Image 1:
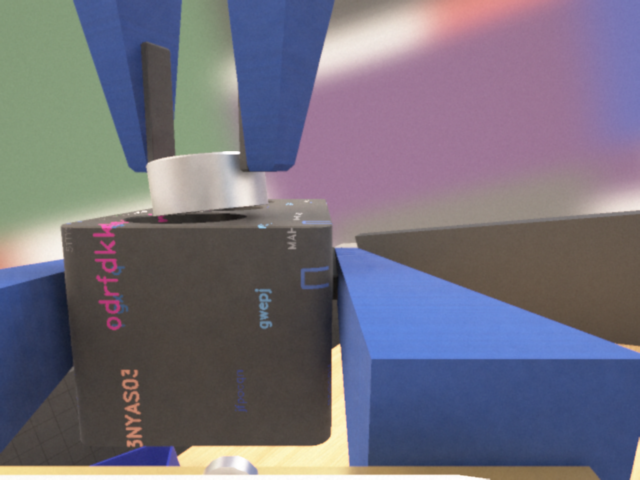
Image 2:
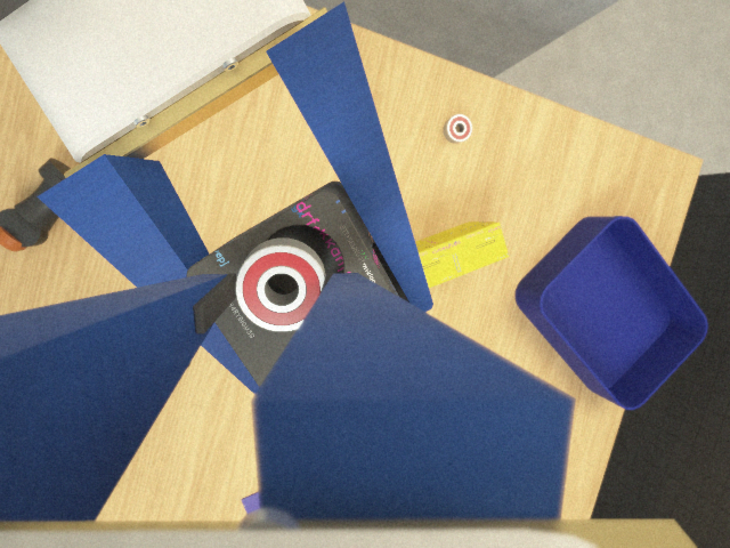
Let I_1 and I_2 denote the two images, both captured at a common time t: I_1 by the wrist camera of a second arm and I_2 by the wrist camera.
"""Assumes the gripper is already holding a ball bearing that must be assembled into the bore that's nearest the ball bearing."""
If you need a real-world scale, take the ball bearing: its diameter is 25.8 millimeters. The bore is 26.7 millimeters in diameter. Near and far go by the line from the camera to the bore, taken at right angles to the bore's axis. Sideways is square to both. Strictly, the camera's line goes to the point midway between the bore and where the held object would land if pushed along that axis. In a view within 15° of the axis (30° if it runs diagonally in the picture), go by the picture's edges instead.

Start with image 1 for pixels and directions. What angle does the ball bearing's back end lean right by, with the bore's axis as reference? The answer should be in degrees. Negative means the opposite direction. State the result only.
-5
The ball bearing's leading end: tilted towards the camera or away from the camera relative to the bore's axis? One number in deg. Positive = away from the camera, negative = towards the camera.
-5
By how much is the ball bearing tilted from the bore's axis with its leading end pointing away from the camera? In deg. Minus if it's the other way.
-5
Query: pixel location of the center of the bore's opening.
(187, 217)
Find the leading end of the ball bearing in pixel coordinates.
(213, 210)
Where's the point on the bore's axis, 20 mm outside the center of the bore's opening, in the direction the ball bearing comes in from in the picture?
(183, 129)
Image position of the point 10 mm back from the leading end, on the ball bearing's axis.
(207, 166)
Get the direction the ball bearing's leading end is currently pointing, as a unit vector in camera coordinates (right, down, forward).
[0.11, 0.99, 0.09]
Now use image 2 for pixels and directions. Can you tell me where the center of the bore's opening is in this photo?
(300, 268)
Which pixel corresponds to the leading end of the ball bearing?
(283, 279)
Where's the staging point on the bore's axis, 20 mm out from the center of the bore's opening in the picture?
(290, 286)
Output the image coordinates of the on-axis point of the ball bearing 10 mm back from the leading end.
(281, 288)
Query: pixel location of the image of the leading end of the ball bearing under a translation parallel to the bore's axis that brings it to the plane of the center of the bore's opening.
(284, 277)
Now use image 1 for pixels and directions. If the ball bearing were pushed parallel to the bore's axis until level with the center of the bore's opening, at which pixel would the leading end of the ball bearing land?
(213, 217)
